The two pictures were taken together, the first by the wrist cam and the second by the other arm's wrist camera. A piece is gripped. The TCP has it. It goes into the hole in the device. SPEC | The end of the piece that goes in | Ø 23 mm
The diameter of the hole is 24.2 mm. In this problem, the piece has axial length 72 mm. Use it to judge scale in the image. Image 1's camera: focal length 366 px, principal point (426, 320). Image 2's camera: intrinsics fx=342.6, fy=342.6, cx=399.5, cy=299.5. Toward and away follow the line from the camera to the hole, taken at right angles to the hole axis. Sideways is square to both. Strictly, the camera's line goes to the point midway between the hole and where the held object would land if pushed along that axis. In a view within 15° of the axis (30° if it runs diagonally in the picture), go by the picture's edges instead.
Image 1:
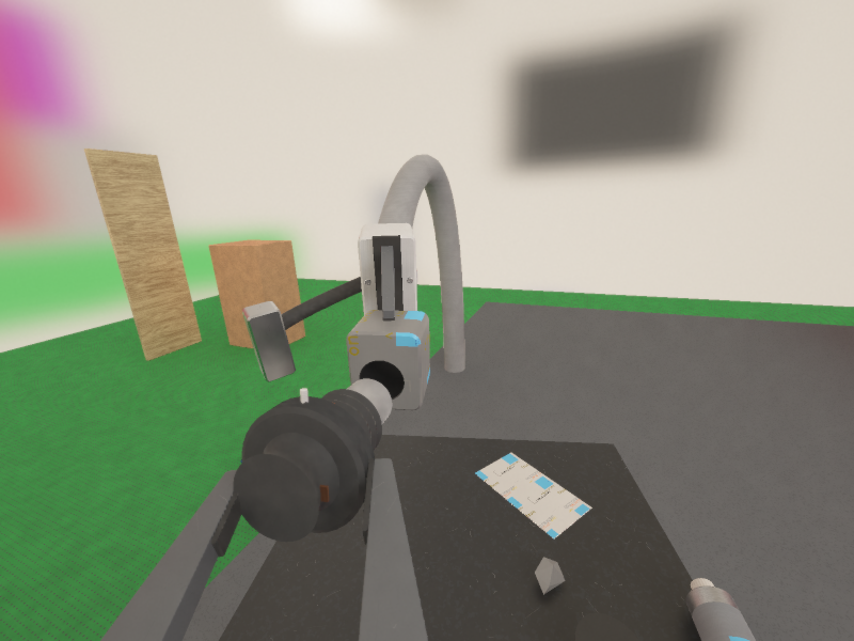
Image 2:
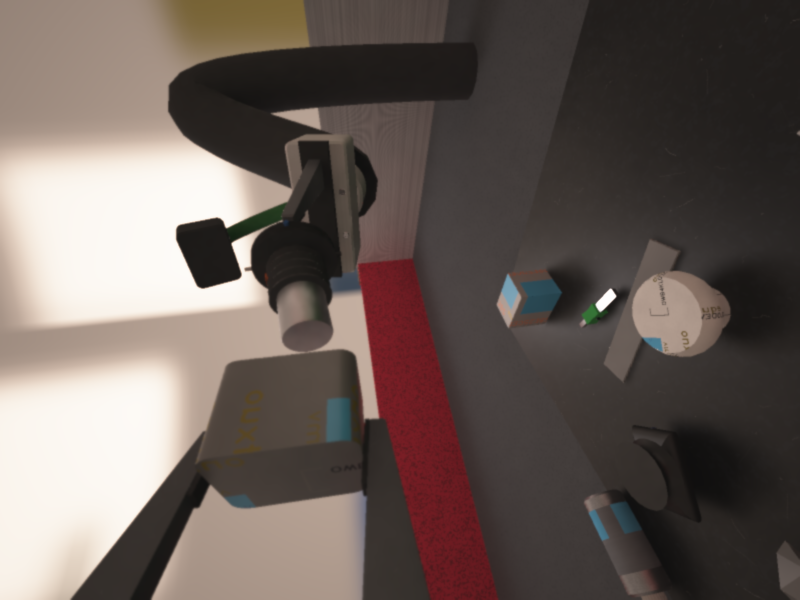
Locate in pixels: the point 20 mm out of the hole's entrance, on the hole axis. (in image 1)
(371, 401)

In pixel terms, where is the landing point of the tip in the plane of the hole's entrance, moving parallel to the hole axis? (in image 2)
(304, 382)

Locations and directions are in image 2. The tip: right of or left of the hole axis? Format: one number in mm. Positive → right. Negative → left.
-3.0

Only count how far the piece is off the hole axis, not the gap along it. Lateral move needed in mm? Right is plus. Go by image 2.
3.0 mm

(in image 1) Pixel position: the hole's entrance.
(381, 381)

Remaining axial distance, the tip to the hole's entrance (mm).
24.2 mm

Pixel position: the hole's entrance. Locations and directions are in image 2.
(312, 380)

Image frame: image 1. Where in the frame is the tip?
(369, 400)

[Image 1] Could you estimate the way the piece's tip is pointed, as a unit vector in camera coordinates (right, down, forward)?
[0.23, -0.18, 0.96]

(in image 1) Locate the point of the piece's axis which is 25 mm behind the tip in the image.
(346, 424)

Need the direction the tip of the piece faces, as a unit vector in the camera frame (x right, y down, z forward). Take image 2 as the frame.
[0.30, 0.70, -0.64]

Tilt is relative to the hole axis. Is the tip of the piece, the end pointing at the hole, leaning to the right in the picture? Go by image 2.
Yes

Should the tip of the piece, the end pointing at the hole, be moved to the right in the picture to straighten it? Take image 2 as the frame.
No

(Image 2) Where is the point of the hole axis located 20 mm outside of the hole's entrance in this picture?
(314, 342)

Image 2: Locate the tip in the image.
(308, 336)

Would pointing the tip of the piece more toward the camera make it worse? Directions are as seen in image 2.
No

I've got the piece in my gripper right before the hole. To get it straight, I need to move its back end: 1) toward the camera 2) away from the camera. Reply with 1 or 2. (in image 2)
2

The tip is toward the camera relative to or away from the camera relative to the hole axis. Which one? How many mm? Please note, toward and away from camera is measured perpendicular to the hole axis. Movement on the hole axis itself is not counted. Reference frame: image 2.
Away, 1.4 mm

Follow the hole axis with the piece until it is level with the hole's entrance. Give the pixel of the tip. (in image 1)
(382, 375)

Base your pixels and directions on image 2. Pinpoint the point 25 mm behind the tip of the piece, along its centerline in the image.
(301, 297)

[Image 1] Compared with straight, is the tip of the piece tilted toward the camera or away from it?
The tip is tilted 6° away from the camera.
